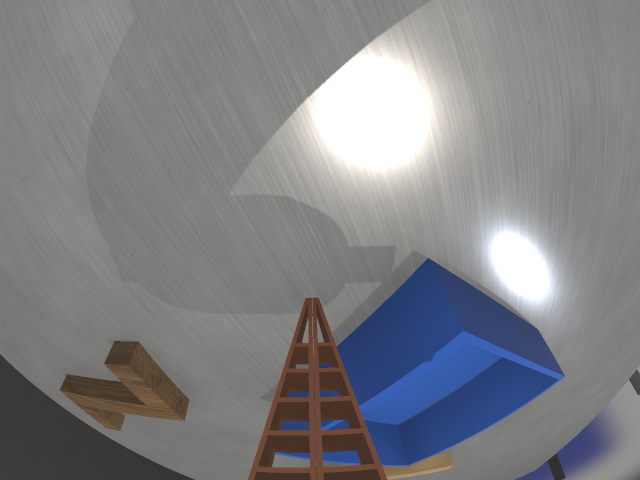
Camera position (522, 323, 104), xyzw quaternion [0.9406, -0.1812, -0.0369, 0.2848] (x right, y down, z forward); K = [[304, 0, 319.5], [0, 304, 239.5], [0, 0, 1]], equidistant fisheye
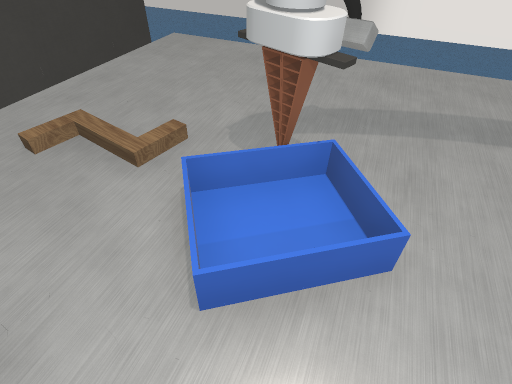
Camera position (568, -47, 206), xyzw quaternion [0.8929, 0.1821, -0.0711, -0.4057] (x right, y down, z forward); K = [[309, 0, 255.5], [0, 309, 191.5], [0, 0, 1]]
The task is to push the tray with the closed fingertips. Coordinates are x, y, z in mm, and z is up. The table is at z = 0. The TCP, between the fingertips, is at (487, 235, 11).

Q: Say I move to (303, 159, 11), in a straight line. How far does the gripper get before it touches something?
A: About 139 mm

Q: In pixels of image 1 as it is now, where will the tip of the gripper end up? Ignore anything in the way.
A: (146, 411)

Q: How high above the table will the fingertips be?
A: 11 mm
